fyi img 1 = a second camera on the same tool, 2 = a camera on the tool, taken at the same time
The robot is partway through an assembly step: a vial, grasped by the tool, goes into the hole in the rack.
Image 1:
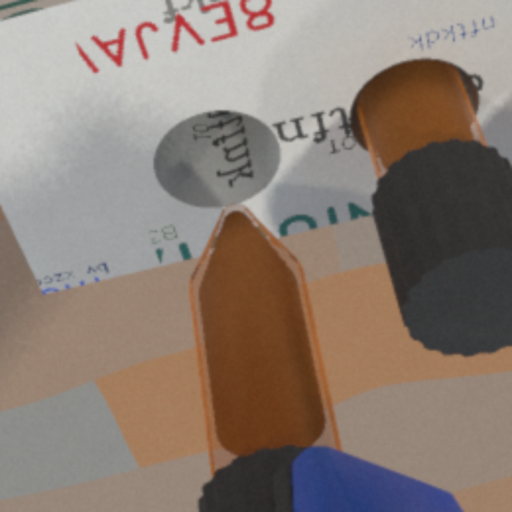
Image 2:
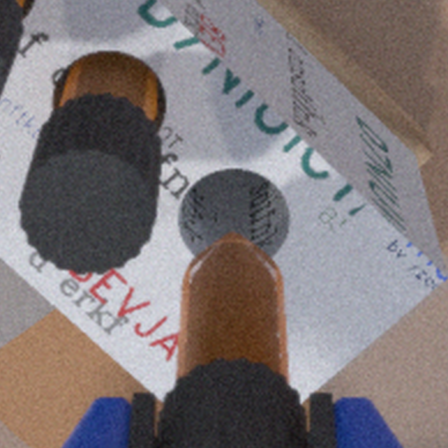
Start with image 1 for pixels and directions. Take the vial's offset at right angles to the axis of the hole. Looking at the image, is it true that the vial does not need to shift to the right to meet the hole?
Yes
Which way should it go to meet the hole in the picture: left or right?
Left
